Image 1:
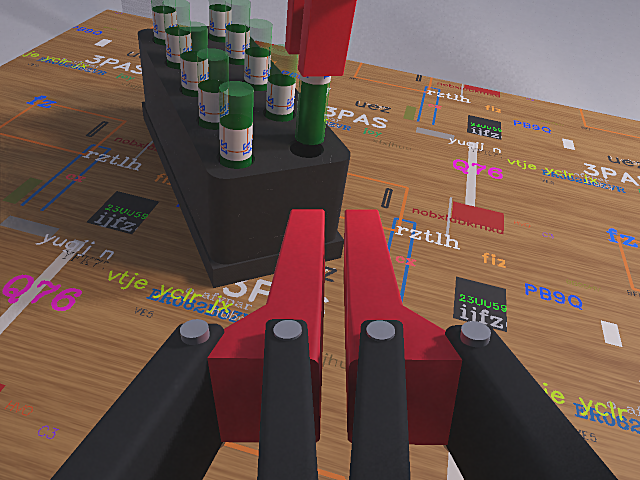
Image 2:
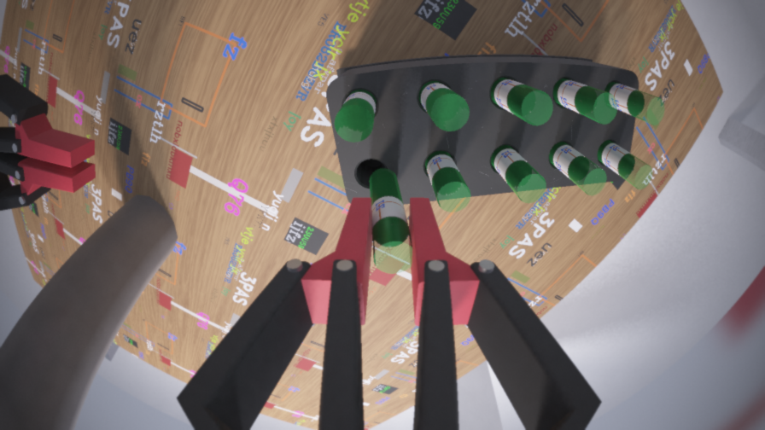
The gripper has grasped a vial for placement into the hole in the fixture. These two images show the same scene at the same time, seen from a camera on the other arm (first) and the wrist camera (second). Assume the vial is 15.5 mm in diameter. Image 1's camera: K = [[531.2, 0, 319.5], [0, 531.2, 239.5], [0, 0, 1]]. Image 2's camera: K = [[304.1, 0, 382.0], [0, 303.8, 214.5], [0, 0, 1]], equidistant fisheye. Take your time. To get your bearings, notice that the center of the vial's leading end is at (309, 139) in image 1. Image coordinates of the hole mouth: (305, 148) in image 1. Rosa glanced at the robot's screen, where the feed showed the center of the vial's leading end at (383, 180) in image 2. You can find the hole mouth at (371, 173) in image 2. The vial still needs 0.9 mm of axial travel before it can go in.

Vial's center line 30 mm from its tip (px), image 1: (314, 85)
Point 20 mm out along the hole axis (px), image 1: (309, 113)
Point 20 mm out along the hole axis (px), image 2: (370, 189)
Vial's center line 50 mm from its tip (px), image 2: (390, 231)
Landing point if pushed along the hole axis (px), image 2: (383, 179)
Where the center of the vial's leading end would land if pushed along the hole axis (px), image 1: (309, 141)

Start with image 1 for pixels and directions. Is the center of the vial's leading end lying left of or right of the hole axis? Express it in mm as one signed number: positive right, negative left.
1

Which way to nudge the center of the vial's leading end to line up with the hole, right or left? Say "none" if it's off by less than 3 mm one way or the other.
none

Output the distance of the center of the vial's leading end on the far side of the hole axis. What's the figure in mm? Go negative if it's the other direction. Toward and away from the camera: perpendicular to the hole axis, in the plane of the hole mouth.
7
